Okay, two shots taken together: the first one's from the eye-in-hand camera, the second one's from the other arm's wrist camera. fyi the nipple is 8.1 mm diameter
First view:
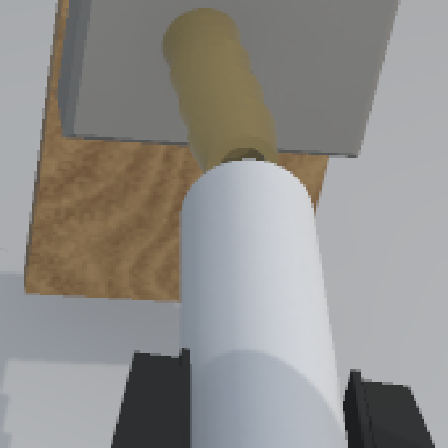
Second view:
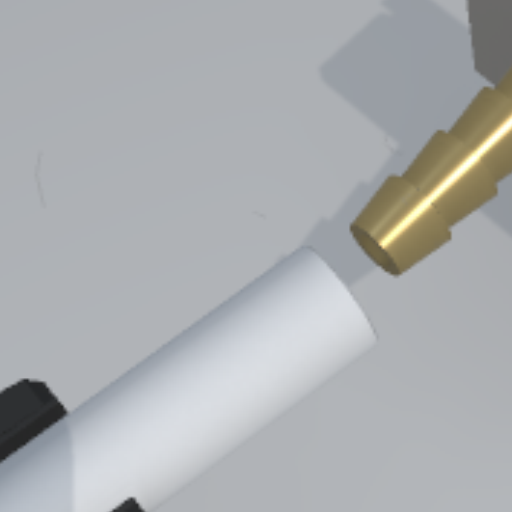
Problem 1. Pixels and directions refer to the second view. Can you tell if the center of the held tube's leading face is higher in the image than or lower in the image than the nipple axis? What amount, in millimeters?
Lower, 0.8 mm
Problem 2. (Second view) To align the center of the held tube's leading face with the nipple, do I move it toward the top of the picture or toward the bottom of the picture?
Up
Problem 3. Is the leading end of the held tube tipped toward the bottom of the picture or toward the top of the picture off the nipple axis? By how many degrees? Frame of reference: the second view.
Down, 7 degrees
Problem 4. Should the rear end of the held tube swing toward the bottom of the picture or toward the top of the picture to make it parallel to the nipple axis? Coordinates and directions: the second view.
Down
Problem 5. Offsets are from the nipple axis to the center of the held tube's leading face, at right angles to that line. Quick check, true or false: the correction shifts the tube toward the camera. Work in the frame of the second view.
True
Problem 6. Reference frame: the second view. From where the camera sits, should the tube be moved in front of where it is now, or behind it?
in front
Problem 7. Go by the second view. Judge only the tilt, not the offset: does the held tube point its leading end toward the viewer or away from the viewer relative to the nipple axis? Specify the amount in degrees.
Toward, 3 degrees
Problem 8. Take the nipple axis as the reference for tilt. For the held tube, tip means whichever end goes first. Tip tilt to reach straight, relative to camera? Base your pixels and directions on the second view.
3° away from the camera.
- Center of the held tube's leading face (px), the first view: (246, 215)
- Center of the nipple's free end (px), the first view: (242, 167)
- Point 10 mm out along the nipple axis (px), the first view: (263, 228)
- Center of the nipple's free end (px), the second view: (374, 250)
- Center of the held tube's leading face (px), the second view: (342, 294)
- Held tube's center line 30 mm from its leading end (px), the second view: (69, 493)
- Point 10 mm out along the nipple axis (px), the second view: (296, 325)
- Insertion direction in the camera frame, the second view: [0.68, -0.69, 0.25]
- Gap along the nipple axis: 4.6 mm
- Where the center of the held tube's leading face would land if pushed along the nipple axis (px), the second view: (377, 260)
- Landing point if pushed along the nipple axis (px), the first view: (237, 187)
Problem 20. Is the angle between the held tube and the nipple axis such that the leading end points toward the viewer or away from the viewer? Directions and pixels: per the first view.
Away
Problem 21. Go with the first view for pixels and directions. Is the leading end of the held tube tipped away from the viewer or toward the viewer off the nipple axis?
Away
